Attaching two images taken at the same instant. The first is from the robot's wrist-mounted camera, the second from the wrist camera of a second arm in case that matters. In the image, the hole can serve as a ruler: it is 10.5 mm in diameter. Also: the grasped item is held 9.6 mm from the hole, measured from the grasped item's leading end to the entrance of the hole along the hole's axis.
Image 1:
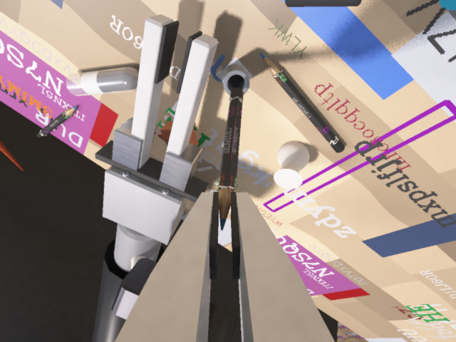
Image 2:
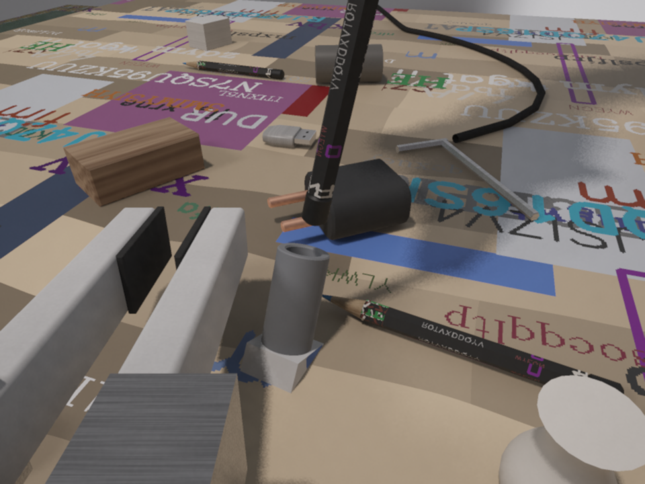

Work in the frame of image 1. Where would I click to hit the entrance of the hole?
x=236, y=84

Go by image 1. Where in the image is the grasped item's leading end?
x=237, y=92

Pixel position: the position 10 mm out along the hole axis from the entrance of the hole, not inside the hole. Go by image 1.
x=237, y=87

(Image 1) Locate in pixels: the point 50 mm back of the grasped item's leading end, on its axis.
x=230, y=150

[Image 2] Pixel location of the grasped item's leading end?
x=313, y=221

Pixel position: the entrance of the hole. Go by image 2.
x=304, y=250

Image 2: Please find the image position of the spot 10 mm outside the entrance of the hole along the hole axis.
x=310, y=217

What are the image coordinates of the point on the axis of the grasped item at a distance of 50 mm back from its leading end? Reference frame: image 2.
x=356, y=32

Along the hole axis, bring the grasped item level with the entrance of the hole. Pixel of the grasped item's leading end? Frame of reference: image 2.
x=307, y=253

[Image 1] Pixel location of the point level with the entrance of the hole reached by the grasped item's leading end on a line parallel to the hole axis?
x=236, y=89

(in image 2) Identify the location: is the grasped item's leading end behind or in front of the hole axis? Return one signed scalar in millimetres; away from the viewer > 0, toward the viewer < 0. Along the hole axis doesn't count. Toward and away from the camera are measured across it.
-2.8

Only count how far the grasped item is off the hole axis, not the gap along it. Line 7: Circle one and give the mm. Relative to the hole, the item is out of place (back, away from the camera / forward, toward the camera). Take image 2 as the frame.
Forward, toward the camera, 2.8 mm

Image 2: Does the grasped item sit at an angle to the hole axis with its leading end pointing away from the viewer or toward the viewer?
Away

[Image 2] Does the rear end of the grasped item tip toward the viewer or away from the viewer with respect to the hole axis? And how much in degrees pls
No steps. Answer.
Toward, 18 degrees

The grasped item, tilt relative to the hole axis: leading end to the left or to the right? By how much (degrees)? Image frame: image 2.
Left, 2 degrees

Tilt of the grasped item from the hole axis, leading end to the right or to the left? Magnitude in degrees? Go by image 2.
Left, 2 degrees

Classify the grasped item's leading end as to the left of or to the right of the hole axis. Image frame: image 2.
Right
